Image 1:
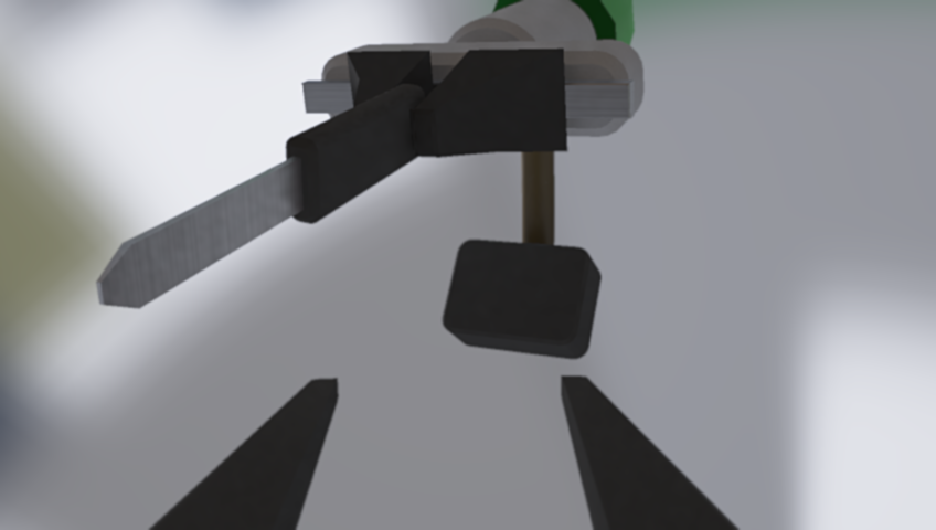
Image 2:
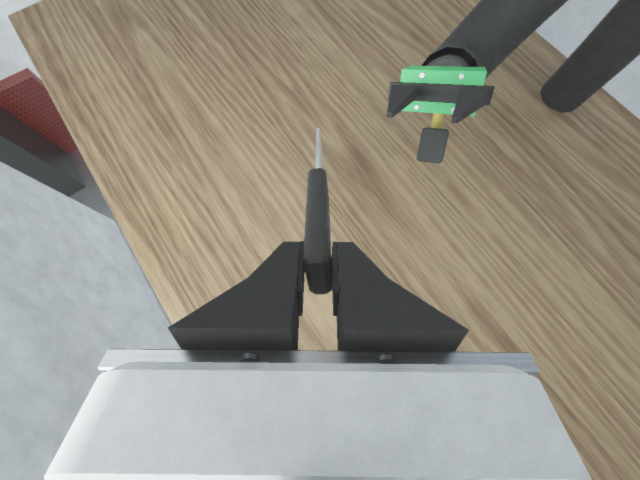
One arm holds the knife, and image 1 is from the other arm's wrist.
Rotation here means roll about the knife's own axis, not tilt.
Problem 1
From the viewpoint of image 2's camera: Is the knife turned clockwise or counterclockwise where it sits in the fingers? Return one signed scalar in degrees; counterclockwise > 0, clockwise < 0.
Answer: 7
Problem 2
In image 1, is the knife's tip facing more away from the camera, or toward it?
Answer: toward
